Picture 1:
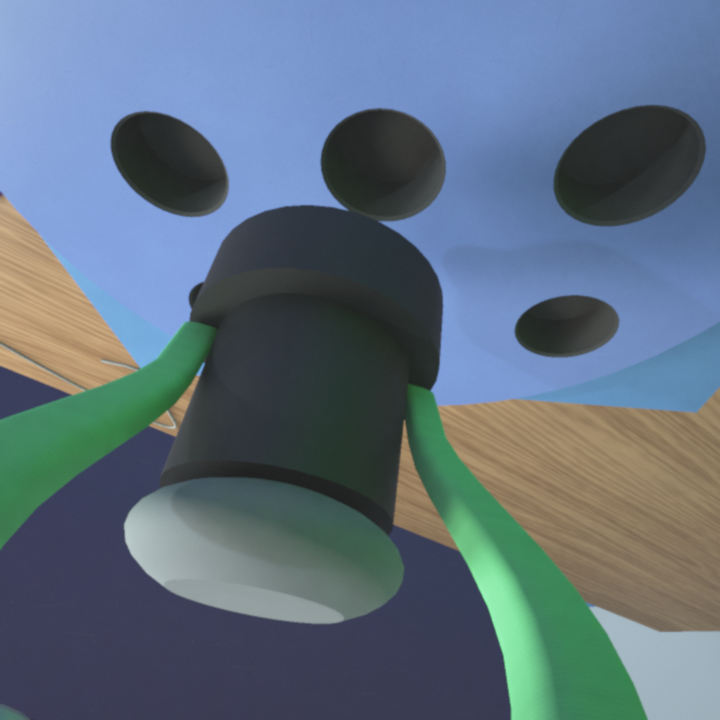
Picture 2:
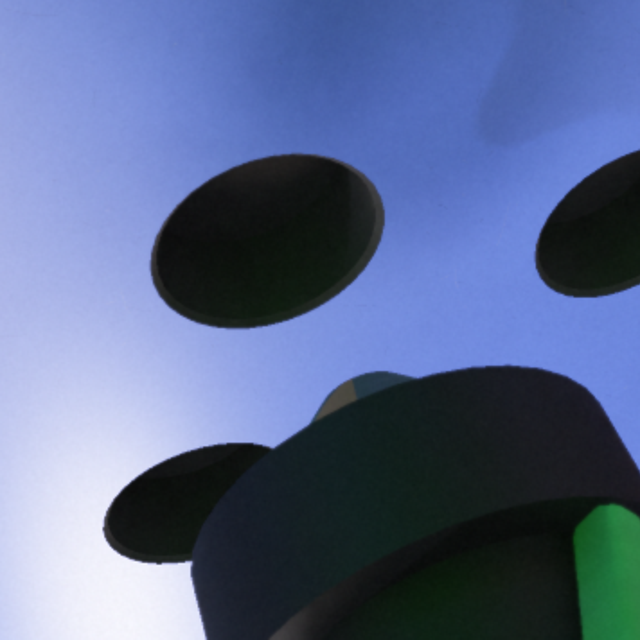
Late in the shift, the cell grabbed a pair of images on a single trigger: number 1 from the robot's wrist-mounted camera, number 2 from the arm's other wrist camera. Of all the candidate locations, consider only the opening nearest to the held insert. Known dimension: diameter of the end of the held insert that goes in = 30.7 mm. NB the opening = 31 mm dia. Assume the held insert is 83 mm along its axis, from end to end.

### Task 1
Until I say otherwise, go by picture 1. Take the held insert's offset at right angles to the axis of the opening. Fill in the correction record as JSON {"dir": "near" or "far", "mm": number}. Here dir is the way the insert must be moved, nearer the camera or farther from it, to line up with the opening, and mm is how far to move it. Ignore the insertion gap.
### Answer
{"dir": "near", "mm": 10.7}

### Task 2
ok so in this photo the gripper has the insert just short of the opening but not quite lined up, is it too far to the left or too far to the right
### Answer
too far to the left
